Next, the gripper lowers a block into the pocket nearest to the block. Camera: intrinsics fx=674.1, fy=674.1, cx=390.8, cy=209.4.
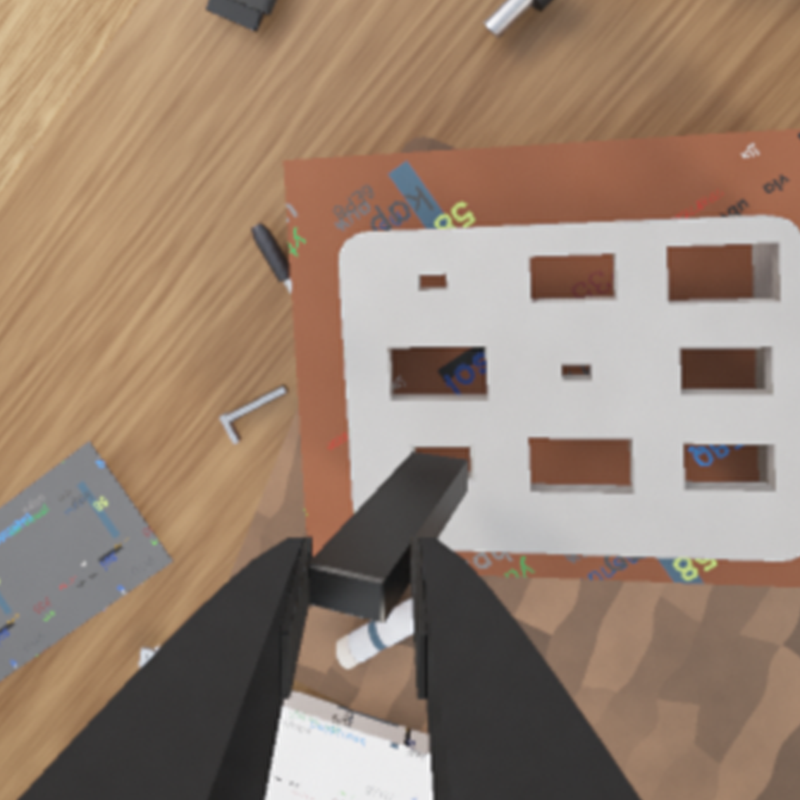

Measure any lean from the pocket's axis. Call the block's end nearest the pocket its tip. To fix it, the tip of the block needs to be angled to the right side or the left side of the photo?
It needs to be angled to the left side.

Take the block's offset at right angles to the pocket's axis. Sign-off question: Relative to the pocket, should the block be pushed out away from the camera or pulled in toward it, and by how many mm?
Out away from the camera, 9.7 mm
